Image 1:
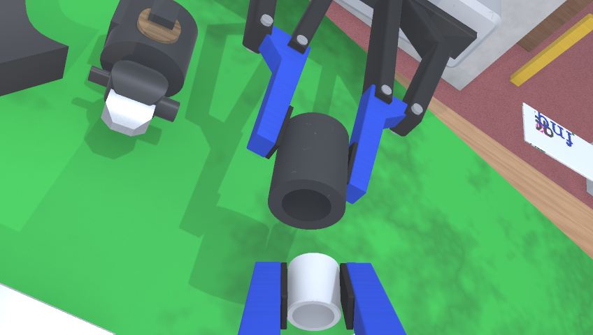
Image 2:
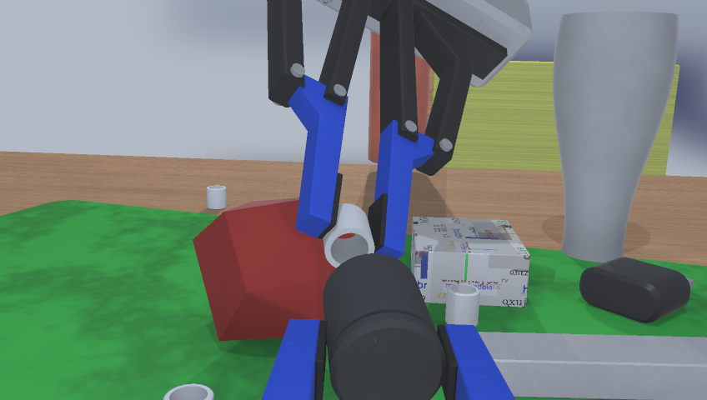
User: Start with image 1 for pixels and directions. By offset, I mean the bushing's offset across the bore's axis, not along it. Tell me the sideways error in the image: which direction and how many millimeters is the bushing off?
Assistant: Right, 4.1 mm
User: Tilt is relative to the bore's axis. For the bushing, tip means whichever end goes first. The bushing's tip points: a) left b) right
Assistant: a
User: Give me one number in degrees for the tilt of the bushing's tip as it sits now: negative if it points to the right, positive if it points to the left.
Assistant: +4°
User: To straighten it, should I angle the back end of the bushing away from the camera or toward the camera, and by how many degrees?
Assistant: Away from the camera, 6 degrees
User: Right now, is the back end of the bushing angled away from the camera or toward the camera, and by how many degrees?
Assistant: Toward the camera, 6 degrees
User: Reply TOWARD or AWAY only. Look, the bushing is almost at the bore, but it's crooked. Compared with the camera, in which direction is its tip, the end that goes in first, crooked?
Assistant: AWAY
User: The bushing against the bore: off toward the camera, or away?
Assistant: toward the camera
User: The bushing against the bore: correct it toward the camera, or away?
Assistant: away
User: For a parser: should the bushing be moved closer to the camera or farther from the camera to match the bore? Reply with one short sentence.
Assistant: It should be moved farther from the camera.
